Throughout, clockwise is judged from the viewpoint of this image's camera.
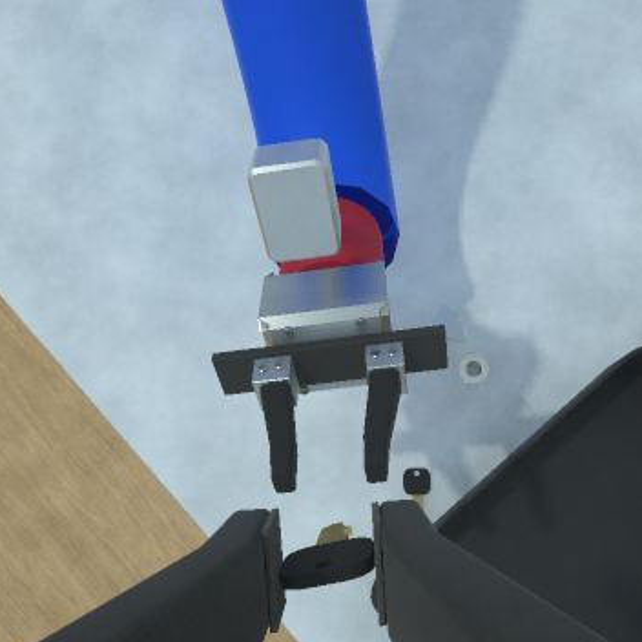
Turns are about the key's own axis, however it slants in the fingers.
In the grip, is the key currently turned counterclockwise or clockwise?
Counterclockwise
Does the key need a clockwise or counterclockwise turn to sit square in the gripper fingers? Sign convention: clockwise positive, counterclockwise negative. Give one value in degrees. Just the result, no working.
8.3
